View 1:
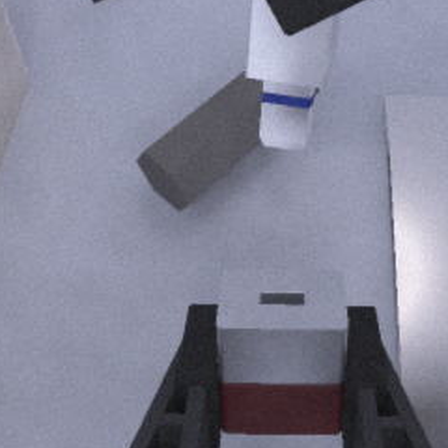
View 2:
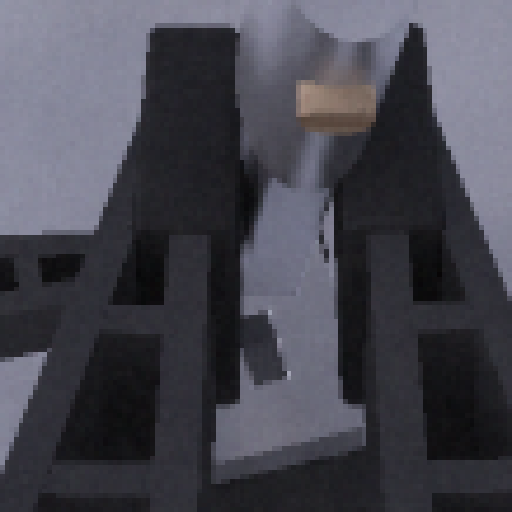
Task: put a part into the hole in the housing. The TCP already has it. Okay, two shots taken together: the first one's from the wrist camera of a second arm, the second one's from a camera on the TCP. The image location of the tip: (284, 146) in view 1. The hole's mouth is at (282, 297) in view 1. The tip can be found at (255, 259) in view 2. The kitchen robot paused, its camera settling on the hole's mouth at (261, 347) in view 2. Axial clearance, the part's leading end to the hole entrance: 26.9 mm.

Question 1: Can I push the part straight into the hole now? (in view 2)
No. Swing the part's tail end 5° left and 3° away from the camera, pivoting on its tip. Twist it 15° counterclockwise, as seen from its tail end. Then push it straight in.

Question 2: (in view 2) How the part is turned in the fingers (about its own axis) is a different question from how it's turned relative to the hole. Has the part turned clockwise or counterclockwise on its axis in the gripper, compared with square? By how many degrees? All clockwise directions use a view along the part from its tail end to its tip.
0°
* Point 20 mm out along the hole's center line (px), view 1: (283, 188)
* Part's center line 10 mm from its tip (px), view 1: (289, 79)
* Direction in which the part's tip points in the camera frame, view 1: [-0.08, 0.96, 0.27]
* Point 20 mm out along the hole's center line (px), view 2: (257, 283)
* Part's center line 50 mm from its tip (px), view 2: (319, 25)
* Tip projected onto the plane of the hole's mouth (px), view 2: (260, 348)
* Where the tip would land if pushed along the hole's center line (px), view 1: (282, 298)
